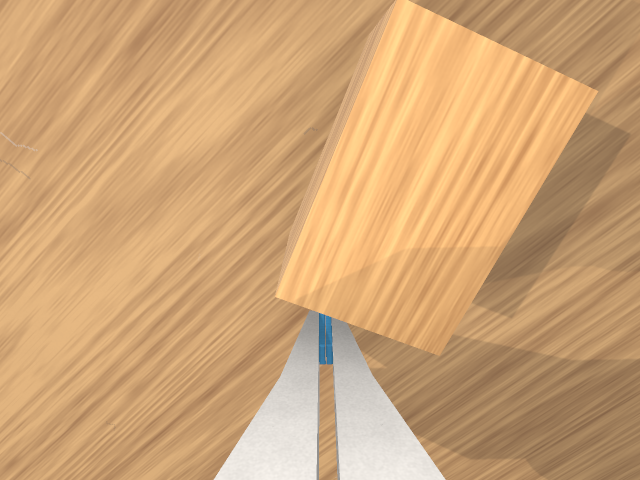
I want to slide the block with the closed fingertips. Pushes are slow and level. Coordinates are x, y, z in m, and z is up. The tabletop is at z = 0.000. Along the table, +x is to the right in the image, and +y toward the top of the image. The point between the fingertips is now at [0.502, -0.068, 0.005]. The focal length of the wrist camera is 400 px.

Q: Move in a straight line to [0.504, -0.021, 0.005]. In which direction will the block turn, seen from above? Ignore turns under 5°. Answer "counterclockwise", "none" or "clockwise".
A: clockwise

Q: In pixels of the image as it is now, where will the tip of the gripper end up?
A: [330, 205]

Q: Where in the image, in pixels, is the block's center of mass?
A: [401, 181]

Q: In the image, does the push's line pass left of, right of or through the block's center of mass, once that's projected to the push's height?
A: Left of it

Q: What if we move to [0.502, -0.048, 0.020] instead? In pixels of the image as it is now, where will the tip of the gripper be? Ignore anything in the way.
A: [325, 291]

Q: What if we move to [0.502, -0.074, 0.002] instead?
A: [325, 327]

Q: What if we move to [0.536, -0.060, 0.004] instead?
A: [409, 299]

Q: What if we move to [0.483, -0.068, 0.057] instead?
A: [259, 411]

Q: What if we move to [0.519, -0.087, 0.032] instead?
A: [371, 402]
